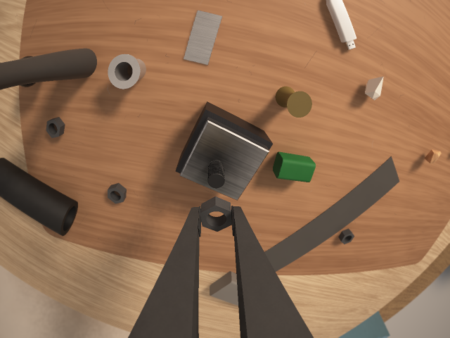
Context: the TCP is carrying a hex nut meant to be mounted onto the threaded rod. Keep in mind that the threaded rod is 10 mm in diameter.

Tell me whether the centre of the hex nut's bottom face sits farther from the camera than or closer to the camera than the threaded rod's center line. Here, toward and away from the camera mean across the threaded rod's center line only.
Farther
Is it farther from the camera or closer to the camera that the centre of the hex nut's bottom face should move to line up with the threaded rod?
Closer
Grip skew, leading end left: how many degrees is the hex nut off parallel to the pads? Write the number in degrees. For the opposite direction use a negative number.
-1
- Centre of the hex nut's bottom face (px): (216, 209)
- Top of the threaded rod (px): (216, 181)
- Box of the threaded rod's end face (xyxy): [207, 173, 224, 188]
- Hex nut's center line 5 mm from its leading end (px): (216, 215)
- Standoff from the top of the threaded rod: 0.89 cm
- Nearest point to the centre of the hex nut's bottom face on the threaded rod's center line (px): (216, 189)
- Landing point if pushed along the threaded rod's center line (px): (216, 200)
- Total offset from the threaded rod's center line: 1.32 cm
